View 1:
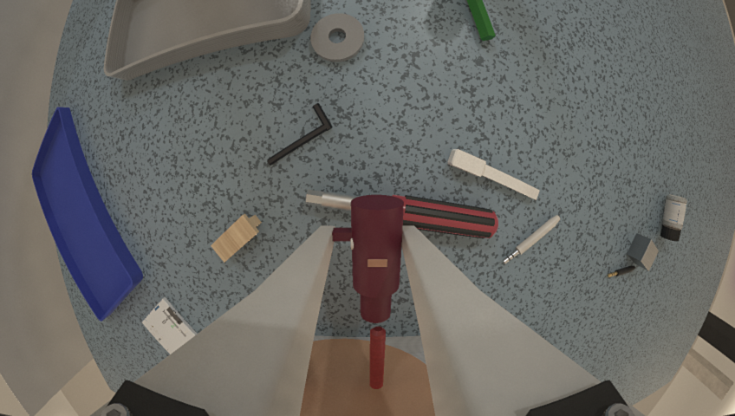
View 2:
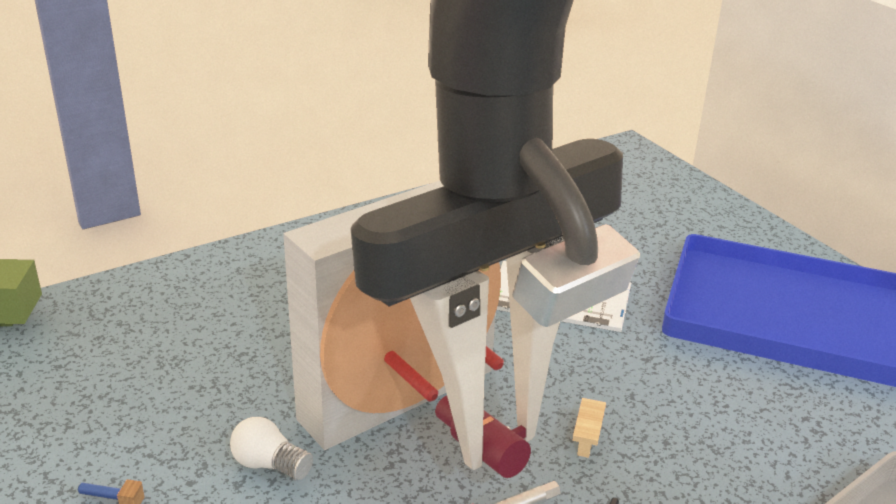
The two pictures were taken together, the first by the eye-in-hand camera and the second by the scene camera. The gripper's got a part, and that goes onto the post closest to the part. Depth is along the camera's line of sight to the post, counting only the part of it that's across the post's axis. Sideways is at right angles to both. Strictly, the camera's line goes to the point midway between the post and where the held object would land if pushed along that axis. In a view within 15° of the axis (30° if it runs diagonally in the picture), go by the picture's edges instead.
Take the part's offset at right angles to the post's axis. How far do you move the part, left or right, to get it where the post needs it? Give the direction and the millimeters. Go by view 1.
1 mm right
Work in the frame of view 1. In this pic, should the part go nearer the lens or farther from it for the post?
Nearer
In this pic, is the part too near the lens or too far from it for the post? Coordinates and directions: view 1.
Too far
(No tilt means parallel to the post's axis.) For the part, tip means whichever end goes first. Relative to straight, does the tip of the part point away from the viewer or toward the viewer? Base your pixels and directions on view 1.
away
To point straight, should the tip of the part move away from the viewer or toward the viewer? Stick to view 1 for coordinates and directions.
toward
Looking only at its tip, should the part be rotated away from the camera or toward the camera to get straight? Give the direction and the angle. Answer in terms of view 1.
Toward the camera, 6°
